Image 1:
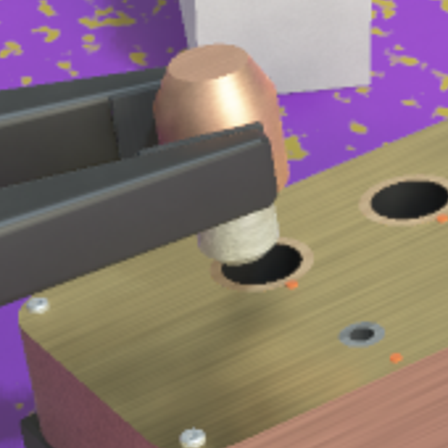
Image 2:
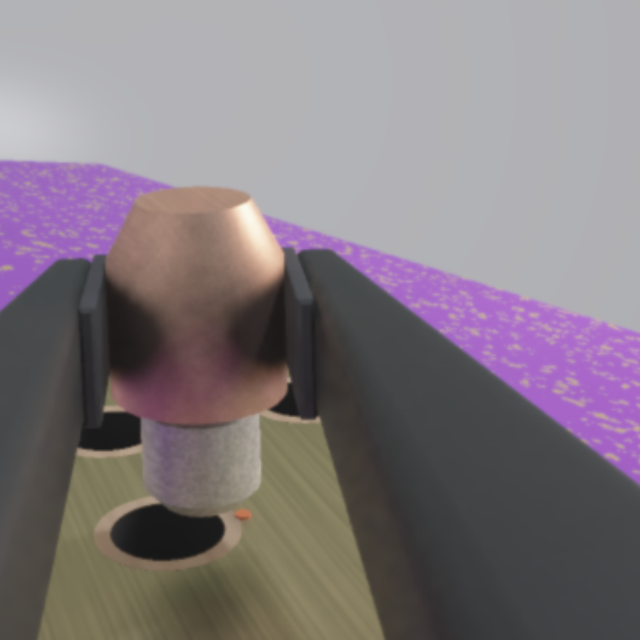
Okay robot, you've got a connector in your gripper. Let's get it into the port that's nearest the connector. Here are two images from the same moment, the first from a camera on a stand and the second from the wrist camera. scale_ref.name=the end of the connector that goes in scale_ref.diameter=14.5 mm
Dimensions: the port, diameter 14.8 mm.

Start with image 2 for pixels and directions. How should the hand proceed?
Shift the connector 5 mm left and 4 mm away from the camera. Then slide it straight in.

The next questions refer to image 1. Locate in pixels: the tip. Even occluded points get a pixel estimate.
(240, 249)

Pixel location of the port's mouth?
(261, 263)

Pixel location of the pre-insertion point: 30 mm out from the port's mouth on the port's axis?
(237, 116)

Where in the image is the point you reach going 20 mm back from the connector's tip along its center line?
(223, 151)

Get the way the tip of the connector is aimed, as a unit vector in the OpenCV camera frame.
[0.18, 0.89, 0.43]

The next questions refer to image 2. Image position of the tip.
(202, 495)

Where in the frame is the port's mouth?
(167, 530)

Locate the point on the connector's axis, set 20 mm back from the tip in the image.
(197, 339)

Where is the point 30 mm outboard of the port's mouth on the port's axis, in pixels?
(157, 302)

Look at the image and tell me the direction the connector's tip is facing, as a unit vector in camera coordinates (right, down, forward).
[0.03, 0.99, 0.12]

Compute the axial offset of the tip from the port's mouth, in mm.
7

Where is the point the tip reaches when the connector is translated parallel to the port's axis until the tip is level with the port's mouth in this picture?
(204, 546)

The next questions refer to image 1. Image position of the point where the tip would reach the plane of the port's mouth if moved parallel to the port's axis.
(245, 281)

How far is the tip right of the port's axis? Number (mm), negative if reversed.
-3

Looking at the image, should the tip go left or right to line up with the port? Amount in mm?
3 mm right
